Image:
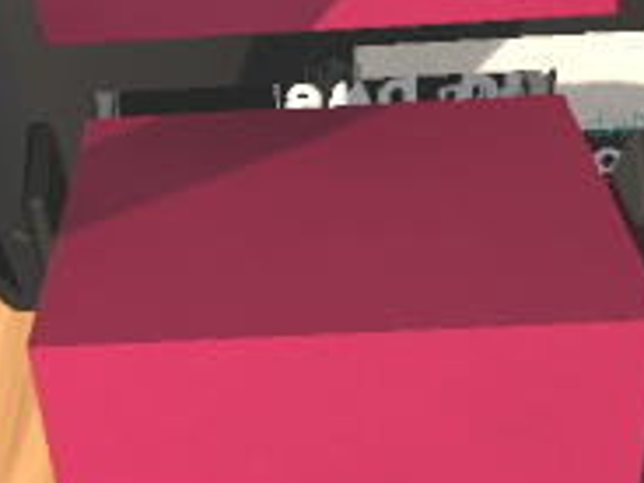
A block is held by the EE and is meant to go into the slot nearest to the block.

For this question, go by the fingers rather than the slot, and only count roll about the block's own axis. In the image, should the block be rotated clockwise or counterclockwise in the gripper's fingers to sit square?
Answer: clockwise
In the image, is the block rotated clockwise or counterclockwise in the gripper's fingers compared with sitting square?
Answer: counterclockwise
